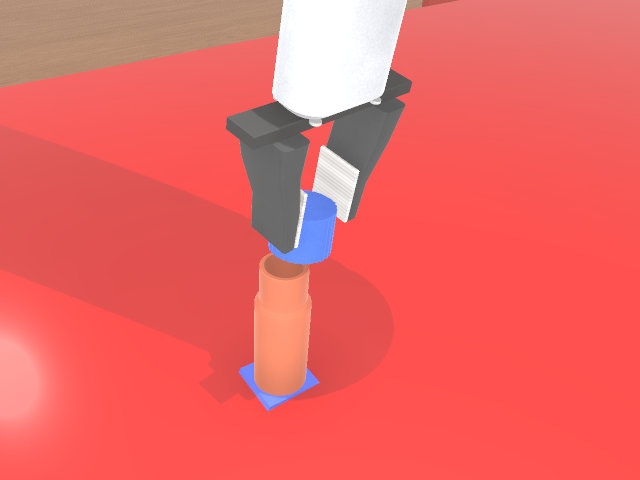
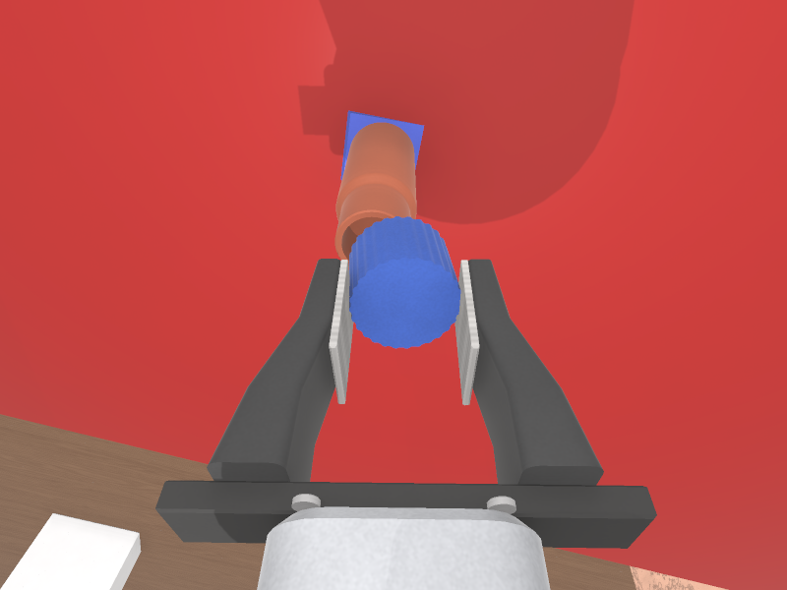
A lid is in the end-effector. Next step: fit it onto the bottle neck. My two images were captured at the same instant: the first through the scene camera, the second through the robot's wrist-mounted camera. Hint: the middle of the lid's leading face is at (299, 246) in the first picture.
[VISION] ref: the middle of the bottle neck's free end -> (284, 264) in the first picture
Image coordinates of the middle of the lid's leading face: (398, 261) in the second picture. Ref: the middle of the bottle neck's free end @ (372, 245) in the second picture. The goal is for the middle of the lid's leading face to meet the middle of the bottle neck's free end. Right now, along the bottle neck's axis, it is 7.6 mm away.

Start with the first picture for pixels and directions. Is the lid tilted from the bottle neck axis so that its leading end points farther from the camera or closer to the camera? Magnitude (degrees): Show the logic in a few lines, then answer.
If it were straight, the lid would be seen about 54° from end-on
It's seen about 58° from end-on
Its rear end leans 58 - 54 = 4° farther from the camera, so its leading end points closer to the camera
So: 4 deg closer
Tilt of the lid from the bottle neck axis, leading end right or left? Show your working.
Leading end at (299, 246)
10 mm back along its center line: (301, 228)
If it were straight, that would be at (300, 229)
The difference has a component of 1.1 px right
At about 2.13 px/mm, that's 1.1 / 2.13 = 0.5 mm
Its rear end leans asin(0.5 / 10) = 3° that way, so its leading end points left
So: Left
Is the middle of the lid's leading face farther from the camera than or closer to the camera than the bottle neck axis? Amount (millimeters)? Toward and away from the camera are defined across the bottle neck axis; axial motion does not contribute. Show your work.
The first picture: leading end at (299, 246), bottle neck at (284, 264)
The second picture: leading end at (398, 261), bottle neck at (372, 245)
Let g be the gap along the axis, d the offset away from the first picture's camera, and s the offset to the right in the first picture
s ≈ 6.7 mm
In the first picture it looks 8.9 mm out along the axis: 0.79 g + 0.62 d - 0.01 s = 8.9
In the second picture it looks 4.0 mm out along the axis: 0.52 g - 0.68 d + 0.52 s = 4.0
Solving: g = 7.5 mm, d = 5.0 mm
So: 5.0 mm farther
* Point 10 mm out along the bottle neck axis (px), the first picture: (285, 248)
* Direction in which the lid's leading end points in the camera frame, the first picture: [-0.12, 0.85, 0.51]
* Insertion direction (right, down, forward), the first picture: [-0.07, 0.81, 0.58]
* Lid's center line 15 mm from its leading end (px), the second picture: (403, 289)
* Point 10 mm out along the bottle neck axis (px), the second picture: (371, 262)
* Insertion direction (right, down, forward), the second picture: [0.02, -0.60, 0.80]
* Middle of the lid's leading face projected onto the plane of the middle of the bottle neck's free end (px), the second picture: (398, 248)
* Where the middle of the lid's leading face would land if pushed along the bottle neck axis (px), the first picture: (299, 259)
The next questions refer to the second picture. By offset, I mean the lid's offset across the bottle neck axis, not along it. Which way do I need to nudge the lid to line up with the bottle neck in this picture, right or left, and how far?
Left, 8.3 mm
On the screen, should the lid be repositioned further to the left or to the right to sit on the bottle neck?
It should be repositioned further to the left.
